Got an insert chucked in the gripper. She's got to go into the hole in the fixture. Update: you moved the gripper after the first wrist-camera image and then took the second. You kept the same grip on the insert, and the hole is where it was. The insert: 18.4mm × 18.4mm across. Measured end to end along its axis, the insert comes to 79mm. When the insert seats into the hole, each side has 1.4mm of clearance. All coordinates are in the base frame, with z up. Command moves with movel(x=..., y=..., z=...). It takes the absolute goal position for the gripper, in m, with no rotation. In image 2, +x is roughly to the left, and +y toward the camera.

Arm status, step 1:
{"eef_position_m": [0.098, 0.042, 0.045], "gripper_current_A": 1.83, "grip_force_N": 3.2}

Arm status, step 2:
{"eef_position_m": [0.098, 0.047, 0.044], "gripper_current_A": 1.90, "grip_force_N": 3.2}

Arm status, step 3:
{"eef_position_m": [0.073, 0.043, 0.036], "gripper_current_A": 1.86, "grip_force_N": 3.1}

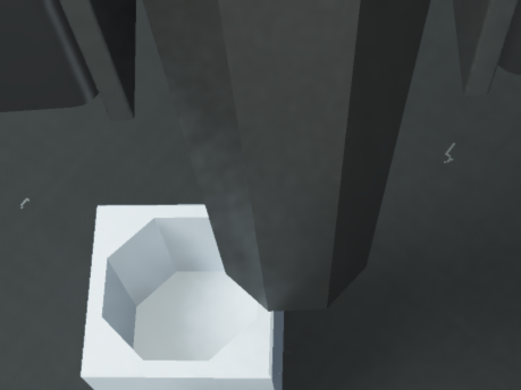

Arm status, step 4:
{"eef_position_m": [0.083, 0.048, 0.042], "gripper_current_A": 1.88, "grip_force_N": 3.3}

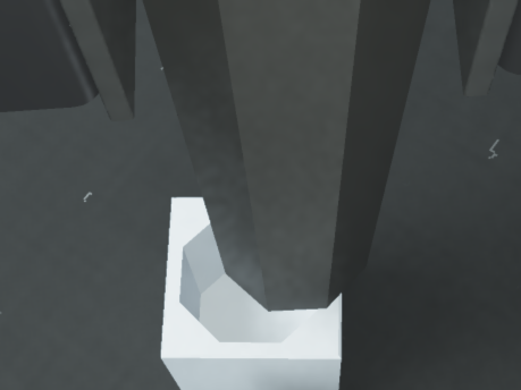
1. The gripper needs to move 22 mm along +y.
movel(x=0.083, y=0.070, z=0.042)
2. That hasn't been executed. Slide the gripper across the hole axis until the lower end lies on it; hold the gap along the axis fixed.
movel(x=0.089, y=0.048, z=0.042)
